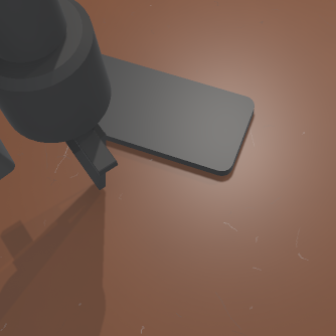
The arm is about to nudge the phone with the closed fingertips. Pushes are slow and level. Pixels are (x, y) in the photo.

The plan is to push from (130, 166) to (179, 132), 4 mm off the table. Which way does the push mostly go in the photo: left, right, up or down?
right

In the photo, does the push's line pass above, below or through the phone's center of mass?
Below it

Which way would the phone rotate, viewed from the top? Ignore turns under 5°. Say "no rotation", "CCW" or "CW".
CCW
